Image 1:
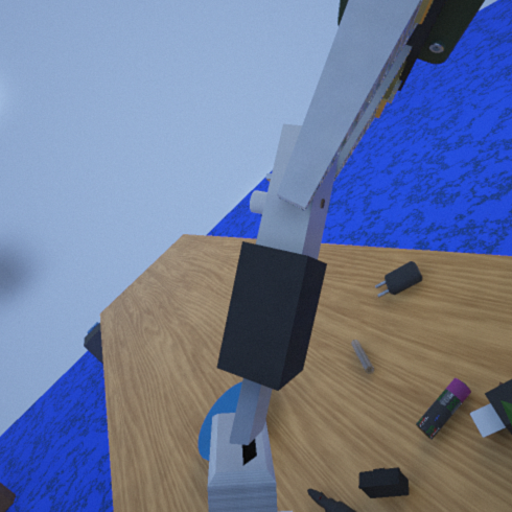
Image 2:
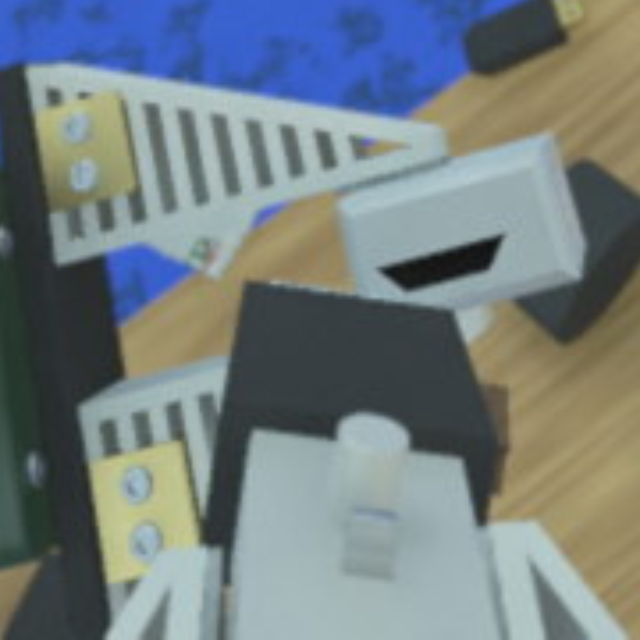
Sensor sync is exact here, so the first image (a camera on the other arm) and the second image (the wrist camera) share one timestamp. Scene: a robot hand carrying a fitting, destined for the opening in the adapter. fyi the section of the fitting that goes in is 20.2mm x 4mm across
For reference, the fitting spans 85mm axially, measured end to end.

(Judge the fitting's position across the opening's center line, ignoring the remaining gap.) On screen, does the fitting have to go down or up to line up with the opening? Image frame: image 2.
Up
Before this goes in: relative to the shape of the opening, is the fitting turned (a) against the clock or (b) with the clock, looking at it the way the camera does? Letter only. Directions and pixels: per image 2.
b
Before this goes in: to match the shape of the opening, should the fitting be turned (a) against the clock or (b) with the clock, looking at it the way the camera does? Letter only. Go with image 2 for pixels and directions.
a
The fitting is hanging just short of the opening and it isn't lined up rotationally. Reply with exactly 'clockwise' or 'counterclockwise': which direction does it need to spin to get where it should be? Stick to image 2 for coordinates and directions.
counterclockwise
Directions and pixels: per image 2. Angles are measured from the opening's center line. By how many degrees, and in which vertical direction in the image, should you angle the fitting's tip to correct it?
13.1° down
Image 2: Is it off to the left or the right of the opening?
left
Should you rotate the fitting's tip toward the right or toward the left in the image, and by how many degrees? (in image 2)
Toward the right, 12.2°
